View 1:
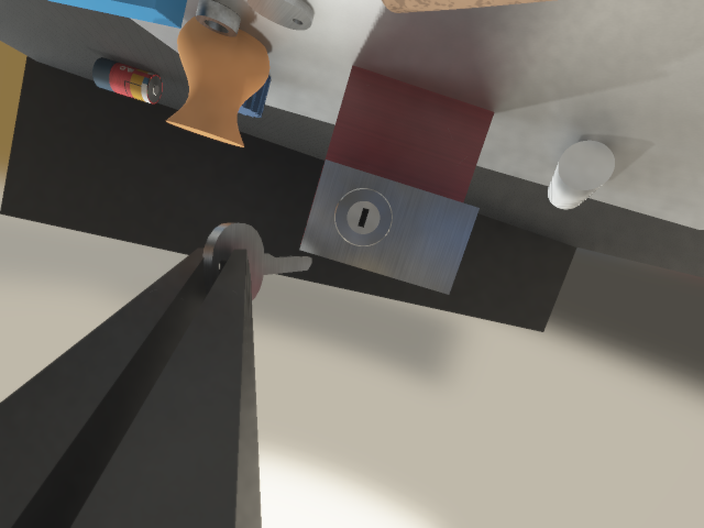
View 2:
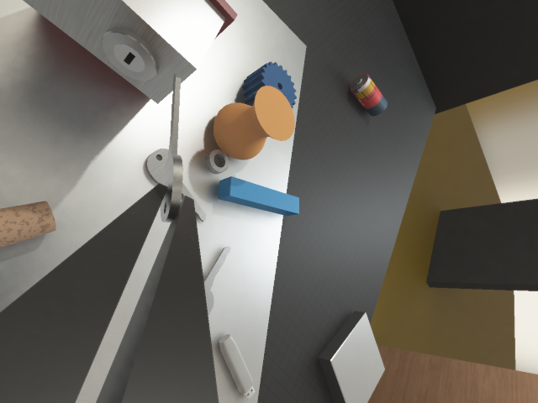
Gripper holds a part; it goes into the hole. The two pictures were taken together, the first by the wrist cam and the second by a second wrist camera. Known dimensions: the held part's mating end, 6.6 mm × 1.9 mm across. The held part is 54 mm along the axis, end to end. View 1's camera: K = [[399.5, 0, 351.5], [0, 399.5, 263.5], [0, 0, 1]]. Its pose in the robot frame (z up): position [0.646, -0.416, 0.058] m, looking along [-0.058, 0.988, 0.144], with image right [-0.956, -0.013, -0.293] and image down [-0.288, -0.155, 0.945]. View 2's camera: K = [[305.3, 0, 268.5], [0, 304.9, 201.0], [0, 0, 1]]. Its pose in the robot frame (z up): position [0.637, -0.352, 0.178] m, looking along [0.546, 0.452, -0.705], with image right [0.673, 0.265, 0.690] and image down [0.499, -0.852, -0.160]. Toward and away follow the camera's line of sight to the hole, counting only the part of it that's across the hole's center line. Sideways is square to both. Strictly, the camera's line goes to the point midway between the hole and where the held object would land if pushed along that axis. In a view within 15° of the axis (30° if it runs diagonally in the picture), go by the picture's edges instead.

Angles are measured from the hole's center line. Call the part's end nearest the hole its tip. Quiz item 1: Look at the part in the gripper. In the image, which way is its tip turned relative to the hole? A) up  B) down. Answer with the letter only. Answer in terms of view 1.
B

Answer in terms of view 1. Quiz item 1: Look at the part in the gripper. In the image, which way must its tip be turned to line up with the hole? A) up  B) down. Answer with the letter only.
A

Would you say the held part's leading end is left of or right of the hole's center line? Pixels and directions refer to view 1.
left

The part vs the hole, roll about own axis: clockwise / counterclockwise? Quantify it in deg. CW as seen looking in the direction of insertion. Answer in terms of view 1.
counterclockwise, 16°

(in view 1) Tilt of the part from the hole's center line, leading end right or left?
right

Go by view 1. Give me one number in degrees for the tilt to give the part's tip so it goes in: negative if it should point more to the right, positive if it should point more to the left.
+22°

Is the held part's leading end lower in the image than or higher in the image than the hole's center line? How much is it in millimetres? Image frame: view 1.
lower, 15.4 mm

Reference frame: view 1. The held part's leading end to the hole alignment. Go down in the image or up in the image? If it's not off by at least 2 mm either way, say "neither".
up
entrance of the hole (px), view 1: (363, 217)
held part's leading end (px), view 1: (309, 260)
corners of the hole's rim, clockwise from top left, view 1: (363, 207), (369, 209), (363, 227), (357, 225)
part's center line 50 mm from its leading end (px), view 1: (218, 266)
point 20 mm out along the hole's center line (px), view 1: (366, 220)
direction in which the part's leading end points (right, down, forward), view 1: [0.35, -0.04, 0.93]
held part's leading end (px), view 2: (176, 75)
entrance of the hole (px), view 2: (129, 58)
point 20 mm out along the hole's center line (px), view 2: (104, 93)
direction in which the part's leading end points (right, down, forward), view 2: [-0.02, -0.98, 0.21]
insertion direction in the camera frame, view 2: [0.26, -0.85, 0.45]
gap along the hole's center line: 8.0 mm
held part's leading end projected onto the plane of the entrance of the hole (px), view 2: (185, 61)
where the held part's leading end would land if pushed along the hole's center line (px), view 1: (311, 257)
